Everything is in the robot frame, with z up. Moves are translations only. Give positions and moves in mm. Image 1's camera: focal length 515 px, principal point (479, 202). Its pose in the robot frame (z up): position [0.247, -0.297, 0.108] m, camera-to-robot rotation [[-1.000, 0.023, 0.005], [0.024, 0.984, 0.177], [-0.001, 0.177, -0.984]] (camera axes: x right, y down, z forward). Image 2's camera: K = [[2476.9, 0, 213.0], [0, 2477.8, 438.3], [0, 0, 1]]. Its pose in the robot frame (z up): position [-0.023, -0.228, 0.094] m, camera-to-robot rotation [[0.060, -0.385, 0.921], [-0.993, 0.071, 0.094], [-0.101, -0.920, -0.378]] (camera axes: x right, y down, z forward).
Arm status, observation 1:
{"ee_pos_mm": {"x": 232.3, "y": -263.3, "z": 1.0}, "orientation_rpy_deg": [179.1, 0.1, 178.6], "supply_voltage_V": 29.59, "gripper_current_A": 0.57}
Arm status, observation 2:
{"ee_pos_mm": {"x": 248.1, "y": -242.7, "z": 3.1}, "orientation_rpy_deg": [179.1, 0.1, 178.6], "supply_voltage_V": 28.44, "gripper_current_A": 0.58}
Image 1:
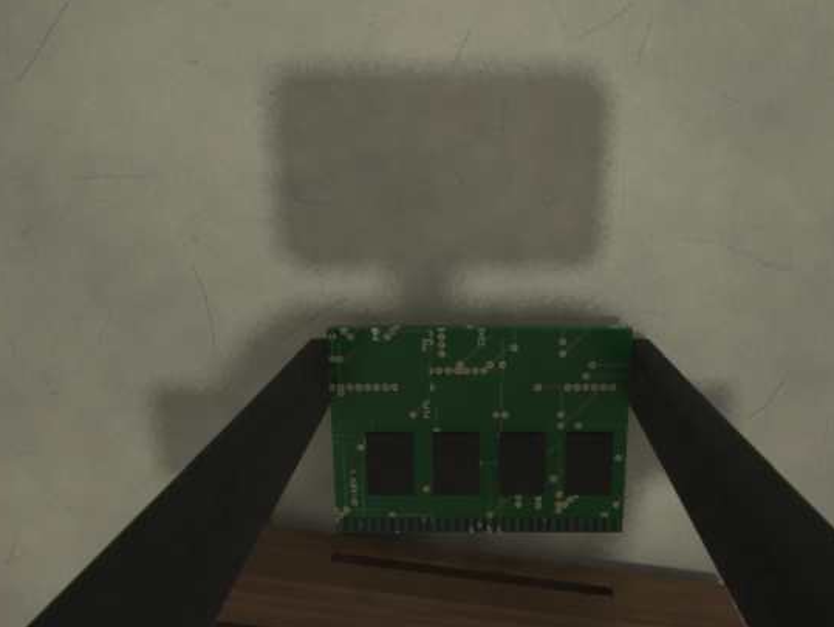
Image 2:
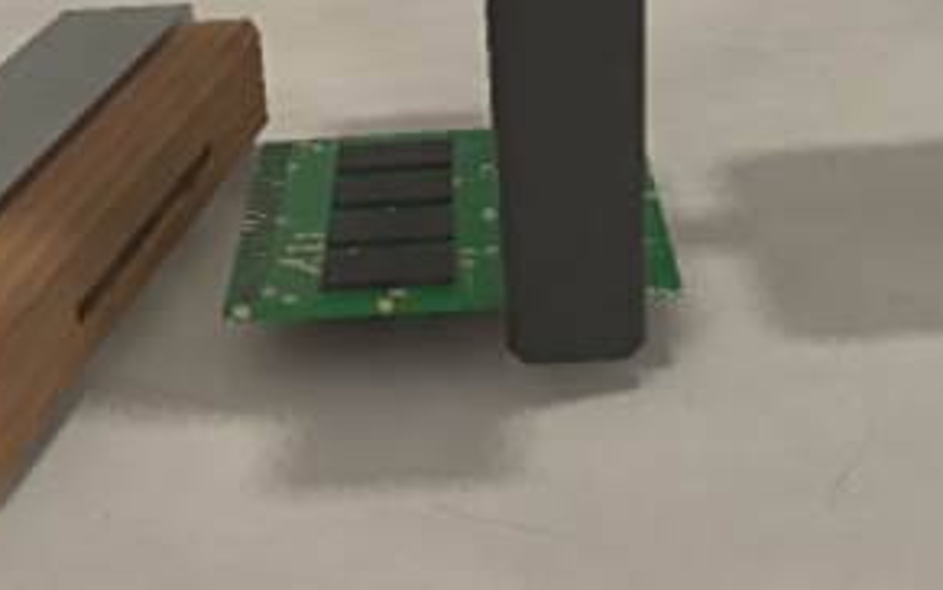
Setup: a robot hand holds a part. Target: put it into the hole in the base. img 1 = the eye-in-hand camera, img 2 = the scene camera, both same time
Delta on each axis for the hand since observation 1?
{"x": 15.8, "y": 20.6, "z": 2.1}
